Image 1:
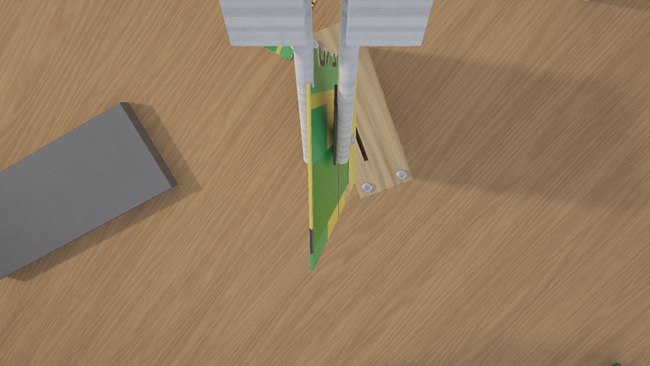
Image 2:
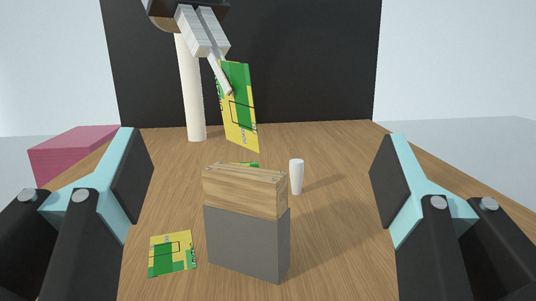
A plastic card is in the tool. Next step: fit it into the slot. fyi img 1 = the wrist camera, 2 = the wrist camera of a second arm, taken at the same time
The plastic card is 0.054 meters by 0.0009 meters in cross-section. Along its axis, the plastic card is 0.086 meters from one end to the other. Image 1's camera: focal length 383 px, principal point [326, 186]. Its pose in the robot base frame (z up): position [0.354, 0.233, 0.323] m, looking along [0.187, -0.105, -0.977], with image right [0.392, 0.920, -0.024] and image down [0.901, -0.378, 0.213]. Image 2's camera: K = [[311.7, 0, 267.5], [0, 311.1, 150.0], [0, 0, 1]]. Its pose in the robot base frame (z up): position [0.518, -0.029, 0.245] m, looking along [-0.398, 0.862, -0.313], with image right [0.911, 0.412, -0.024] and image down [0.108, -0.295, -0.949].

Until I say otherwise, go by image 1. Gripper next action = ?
Swing the plastic card's rear end 10° right and 4° up in the image, pivoting on its tip. Roll it 21° counterclockwise, as seen from its rear end. Move the plastic card 2.1 mm left and 4.4 mm up in the image. Then guide it straight in.
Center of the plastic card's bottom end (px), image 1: [355, 123]
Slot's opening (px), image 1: [348, 111]
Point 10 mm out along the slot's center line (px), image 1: [349, 112]
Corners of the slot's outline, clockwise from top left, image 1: [327, 60], [331, 59], [368, 159], [364, 161]
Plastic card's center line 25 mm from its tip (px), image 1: [347, 131]
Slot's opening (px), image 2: [239, 172]
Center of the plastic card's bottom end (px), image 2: [242, 146]
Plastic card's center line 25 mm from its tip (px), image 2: [238, 123]
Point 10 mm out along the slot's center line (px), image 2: [239, 163]
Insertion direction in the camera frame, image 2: [0.02, 0.95, 0.31]
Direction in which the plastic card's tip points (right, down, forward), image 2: [0.10, 0.88, 0.47]
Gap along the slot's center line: 29.9 mm
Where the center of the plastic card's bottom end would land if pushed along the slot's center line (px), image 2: [243, 173]
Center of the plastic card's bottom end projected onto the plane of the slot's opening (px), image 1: [352, 120]
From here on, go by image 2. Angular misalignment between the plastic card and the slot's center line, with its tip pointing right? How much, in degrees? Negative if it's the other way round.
5
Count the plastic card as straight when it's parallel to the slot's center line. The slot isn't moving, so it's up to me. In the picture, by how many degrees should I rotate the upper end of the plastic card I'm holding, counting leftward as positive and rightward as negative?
-5°
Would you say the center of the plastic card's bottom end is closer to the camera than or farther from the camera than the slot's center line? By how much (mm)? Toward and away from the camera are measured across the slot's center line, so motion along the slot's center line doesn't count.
2.3 mm closer
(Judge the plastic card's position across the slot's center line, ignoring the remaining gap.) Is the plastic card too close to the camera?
Yes.
